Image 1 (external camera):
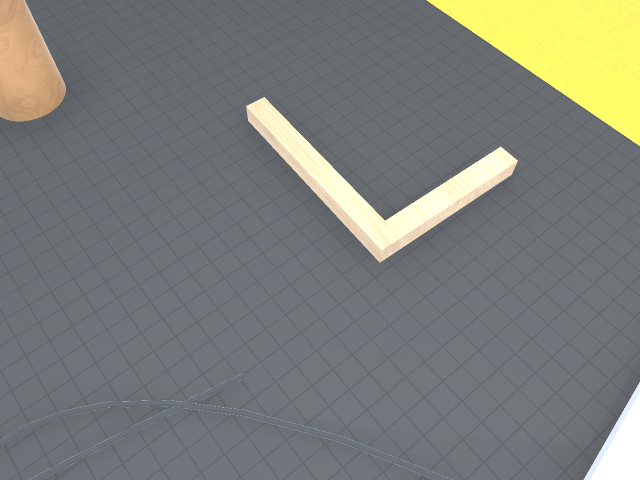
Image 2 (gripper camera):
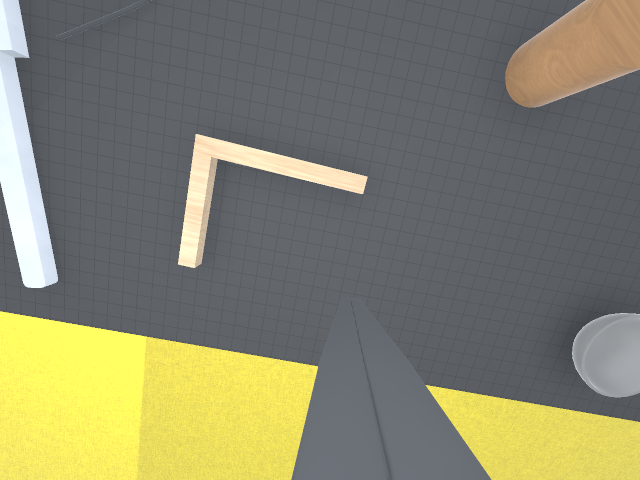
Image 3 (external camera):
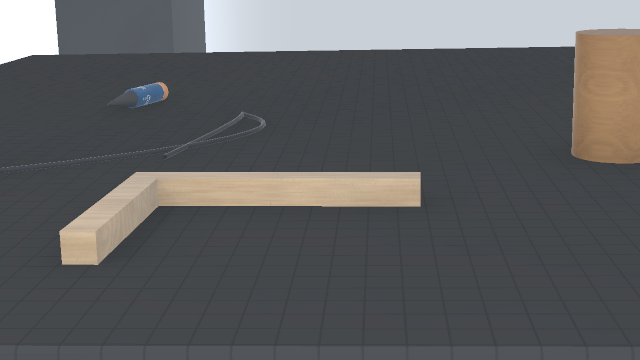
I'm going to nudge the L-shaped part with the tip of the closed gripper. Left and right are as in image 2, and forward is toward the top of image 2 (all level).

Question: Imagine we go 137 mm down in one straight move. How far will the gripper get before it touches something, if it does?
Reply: About 130 mm
